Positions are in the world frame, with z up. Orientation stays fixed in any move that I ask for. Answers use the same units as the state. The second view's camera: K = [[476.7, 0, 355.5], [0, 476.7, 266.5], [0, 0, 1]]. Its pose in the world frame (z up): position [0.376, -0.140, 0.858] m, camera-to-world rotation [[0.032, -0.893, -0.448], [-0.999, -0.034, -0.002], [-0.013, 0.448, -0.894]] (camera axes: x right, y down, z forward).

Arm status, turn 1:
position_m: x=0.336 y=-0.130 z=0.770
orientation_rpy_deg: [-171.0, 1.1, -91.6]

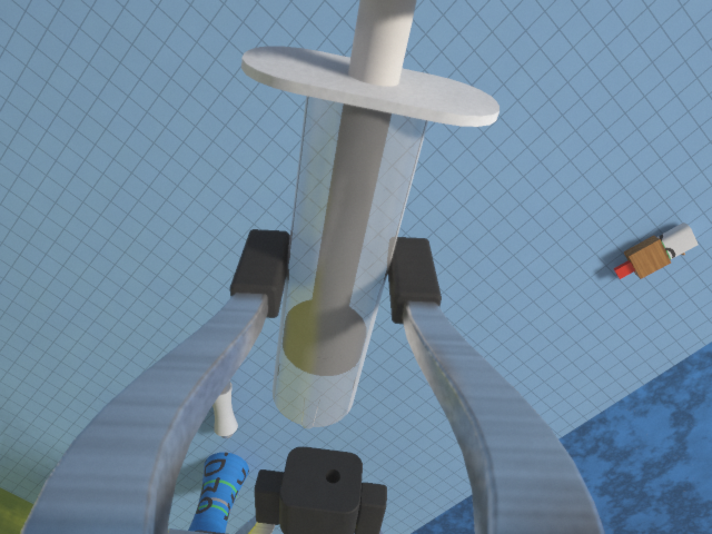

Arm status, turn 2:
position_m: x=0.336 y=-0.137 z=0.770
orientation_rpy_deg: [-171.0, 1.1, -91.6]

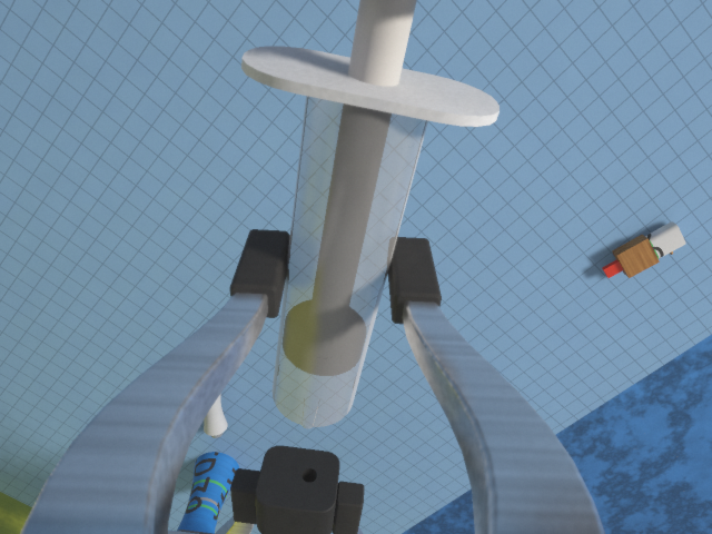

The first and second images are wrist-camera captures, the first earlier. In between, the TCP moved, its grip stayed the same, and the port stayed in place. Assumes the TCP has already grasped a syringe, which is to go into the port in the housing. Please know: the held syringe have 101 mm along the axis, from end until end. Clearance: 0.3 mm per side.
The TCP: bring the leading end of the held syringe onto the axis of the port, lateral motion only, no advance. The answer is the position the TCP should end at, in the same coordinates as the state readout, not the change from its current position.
x=0.336 y=-0.138 z=0.769
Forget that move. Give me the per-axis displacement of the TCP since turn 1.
x=0.000 y=-0.007 z=0.000
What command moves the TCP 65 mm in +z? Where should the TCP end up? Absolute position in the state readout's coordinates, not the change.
x=0.336 y=-0.137 z=0.835
